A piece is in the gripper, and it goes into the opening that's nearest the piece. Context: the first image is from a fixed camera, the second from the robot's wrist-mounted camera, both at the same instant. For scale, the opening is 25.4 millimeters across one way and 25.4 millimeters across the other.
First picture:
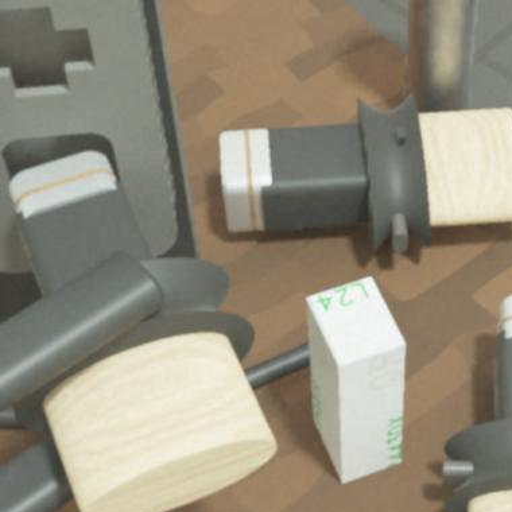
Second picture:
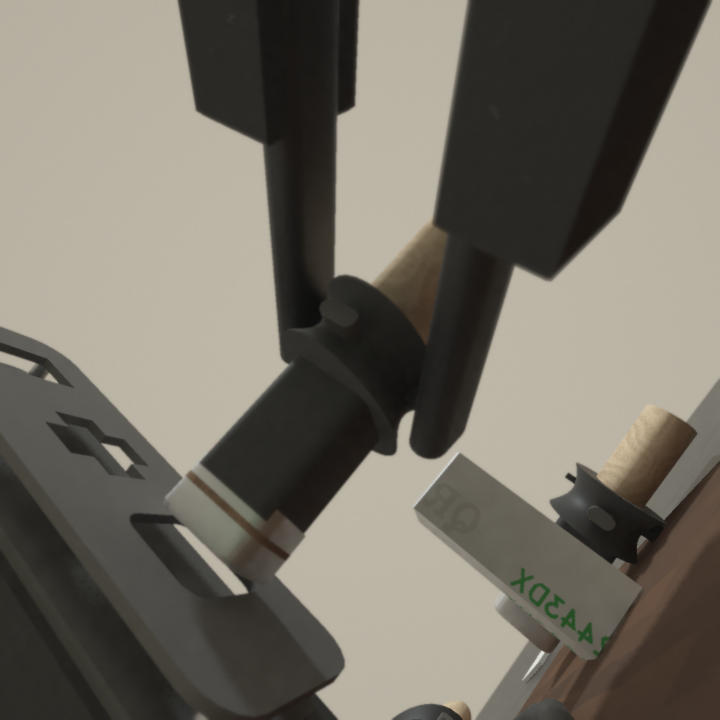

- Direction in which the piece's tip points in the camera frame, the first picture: [-0.42, -0.72, 0.55]
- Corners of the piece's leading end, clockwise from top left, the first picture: [7, 175], [100, 147], [117, 210], [28, 239]
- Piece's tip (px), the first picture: [64, 193]
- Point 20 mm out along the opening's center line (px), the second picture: [251, 476]
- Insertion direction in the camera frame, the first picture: [-0.15, -0.81, 0.56]
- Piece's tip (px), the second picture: [214, 545]
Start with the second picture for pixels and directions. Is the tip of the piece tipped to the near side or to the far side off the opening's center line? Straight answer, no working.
Near side
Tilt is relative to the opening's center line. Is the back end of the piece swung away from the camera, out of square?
Yes
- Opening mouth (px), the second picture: [194, 552]
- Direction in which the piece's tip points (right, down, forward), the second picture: [-0.63, 0.72, -0.30]
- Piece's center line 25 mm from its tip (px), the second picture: [293, 454]
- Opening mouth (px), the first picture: [63, 172]
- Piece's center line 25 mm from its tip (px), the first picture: [94, 267]
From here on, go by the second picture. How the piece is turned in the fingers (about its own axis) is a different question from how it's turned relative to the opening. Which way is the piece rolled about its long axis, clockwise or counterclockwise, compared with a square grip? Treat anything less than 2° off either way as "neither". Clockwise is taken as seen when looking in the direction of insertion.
neither
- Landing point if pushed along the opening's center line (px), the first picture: [64, 180]
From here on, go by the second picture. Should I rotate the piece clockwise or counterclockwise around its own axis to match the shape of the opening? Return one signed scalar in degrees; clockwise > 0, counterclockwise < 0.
1
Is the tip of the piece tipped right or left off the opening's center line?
Left
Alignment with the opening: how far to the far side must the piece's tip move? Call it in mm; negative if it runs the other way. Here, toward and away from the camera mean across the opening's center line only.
2
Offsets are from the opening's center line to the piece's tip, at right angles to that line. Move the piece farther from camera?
Yes
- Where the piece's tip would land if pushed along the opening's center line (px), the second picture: [202, 562]
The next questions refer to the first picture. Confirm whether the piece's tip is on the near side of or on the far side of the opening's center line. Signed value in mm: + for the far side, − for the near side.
3
